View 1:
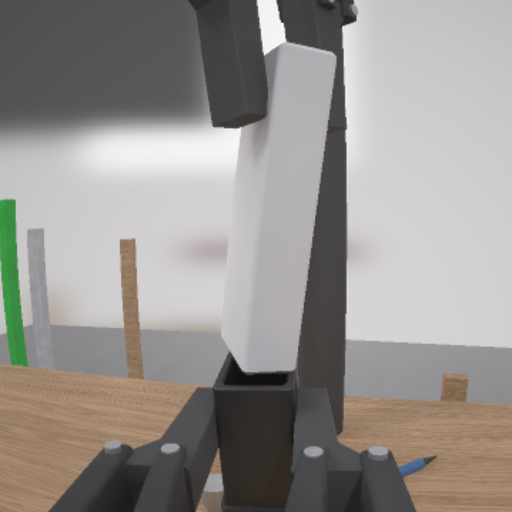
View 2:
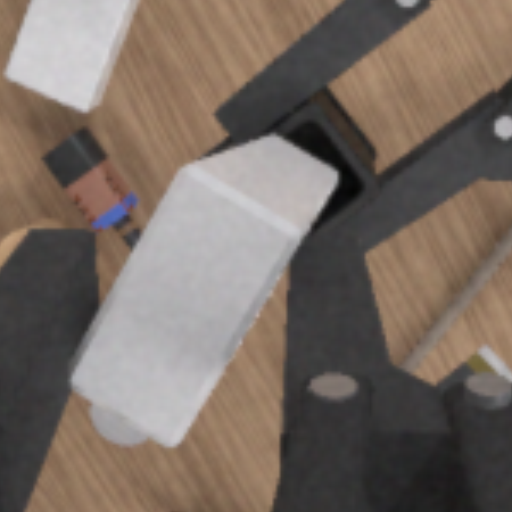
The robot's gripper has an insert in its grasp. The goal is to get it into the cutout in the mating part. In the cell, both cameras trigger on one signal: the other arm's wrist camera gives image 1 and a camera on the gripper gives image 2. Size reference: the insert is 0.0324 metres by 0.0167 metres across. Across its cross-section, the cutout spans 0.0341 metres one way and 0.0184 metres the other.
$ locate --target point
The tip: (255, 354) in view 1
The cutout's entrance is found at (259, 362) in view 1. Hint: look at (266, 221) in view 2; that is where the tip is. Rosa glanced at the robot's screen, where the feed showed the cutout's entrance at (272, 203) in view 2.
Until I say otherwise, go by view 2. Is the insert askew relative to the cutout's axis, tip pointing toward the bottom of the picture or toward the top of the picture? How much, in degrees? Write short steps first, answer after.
Tip at (266, 221)
50 mm back along its center line: (230, 257)
If it were straight, that would be at (253, 290)
The difference has a component of 31.9 px toward the top of the picture
At about 6.07 px/mm, that's 31.9 / 6.07 = 5.3 mm
Its rear end leans asin(5.3 / 50) = 6° that way, so its tip points toward the bottom of the picture
=> down, 6°

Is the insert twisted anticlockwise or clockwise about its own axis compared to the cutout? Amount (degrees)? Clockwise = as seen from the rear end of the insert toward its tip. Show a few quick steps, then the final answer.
Across its tip, its midline runs from (235, 202) to (296, 239)
Matched to the cutout, that would run from (244, 192) to (287, 249)
So it's rolled about 22° anticlockwise
=> anticlockwise, 22°

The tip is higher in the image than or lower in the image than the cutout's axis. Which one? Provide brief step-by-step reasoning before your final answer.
Tip at (266, 221), cutout at (272, 203)
Gap along the axis ≈ 1.8 mm
Pushed straight in, it lands at (266, 219)
Its miss has a component of 15.2 px toward the bottom of the picture
Scale that way ≈ 4.78 px/mm
Offset = 15.2 / 4.78 = 3.2 mm
=> lower

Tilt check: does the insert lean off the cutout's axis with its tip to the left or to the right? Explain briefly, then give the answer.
Tip at (266, 221)
50 mm back along its center line: (230, 257)
If it were straight, that would be at (253, 290)
The difference has a component of 23.1 px to the left
At about 6.3 px/mm, that's 23.1 / 6.3 = 3.7 mm
Its rear end leans asin(3.7 / 50) = 4° that way, so its tip points to the right
=> right

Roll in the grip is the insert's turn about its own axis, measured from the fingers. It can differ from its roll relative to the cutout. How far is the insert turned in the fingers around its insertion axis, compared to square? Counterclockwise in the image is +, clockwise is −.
-30°

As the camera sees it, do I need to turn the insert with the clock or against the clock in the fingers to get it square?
against

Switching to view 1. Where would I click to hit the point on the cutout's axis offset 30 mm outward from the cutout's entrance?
(256, 269)

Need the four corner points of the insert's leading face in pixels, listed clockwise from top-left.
(223, 338), (262, 337), (291, 372), (245, 374)

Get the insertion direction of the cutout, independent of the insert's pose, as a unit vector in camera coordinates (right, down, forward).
[0.00, 0.95, 0.32]

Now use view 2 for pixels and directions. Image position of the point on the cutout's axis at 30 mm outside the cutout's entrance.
(267, 238)

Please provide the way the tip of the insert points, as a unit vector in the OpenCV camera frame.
[0.06, 0.00, 1.00]

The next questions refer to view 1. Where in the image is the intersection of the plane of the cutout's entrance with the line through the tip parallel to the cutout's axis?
(255, 359)

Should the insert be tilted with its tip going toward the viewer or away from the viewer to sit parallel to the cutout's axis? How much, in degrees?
toward, 1°

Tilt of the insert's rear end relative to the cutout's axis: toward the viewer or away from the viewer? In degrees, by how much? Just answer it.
toward, 1°
